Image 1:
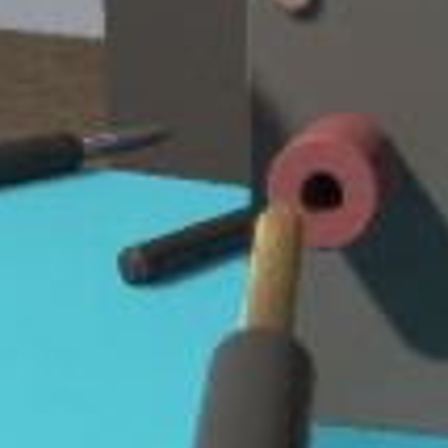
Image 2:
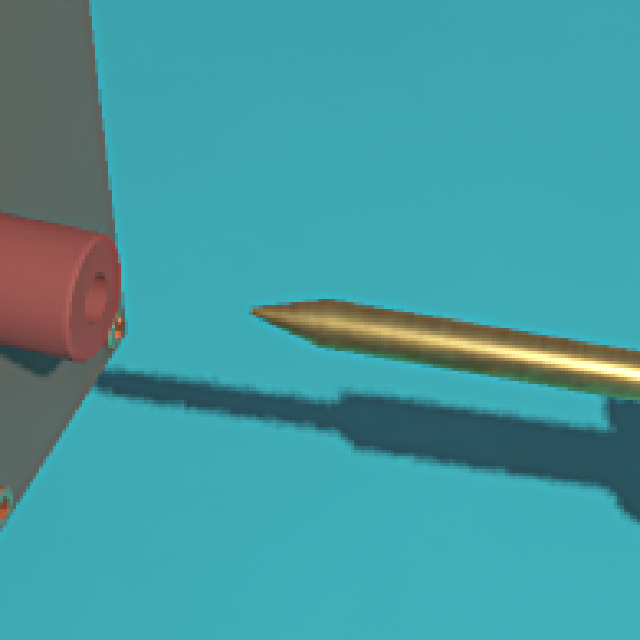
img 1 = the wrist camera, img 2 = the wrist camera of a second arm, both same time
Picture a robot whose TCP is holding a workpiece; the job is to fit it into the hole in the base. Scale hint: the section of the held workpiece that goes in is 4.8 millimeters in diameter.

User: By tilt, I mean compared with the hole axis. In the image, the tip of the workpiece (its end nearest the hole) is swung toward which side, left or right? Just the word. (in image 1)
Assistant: left
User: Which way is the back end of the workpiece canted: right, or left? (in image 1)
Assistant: It's canted right.
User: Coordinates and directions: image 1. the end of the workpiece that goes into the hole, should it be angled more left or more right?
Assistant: right
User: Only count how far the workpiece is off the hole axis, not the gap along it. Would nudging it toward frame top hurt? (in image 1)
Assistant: Yes
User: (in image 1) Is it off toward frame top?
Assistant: Yes
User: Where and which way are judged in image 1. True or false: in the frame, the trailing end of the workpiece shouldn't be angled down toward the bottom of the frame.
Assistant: True
